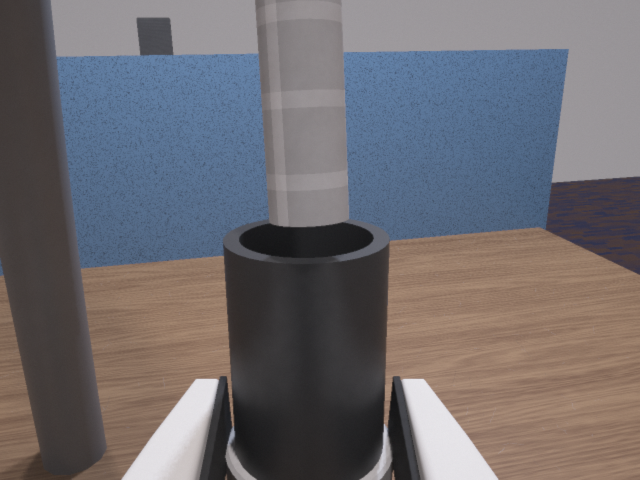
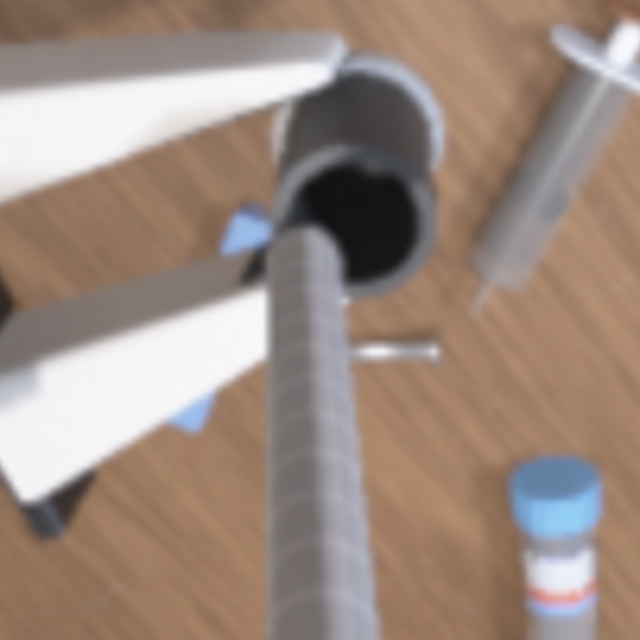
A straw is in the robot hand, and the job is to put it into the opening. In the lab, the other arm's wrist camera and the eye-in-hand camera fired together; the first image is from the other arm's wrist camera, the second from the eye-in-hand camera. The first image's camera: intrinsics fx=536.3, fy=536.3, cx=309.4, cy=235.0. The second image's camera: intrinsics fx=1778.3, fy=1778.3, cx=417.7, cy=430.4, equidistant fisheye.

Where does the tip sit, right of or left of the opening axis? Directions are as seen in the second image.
left

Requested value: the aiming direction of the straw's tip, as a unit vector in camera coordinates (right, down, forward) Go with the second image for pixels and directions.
[-0.08, -0.43, 0.90]

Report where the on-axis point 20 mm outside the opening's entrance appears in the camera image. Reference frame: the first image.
x=304, y=76

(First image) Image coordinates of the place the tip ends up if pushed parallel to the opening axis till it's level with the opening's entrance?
x=309, y=254

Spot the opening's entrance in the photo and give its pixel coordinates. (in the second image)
x=353, y=223

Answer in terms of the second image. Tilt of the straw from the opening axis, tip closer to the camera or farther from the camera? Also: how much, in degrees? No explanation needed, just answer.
farther, 4°

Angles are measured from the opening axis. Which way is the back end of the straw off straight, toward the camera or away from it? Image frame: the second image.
Toward the camera, by 4°.

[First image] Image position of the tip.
x=309, y=219

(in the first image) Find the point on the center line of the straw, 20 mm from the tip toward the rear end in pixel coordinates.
x=300, y=36

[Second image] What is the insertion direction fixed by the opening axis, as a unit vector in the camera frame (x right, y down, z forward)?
[-0.01, -0.49, 0.87]

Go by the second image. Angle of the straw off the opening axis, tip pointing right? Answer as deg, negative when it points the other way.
-3

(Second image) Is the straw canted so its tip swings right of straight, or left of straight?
Left

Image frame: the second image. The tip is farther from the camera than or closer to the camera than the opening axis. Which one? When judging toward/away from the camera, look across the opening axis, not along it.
farther

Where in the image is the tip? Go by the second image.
x=301, y=260

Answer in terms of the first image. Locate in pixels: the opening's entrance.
x=306, y=236

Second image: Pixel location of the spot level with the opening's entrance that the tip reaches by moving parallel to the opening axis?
x=303, y=247

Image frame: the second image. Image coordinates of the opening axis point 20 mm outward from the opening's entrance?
x=350, y=288

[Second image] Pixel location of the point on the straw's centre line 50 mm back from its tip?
x=310, y=429

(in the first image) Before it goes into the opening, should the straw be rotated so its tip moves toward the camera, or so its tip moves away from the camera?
It should be rotated so its tip moves away from the camera.

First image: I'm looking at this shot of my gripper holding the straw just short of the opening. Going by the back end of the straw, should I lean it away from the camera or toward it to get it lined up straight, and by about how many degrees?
Toward the camera, 5°
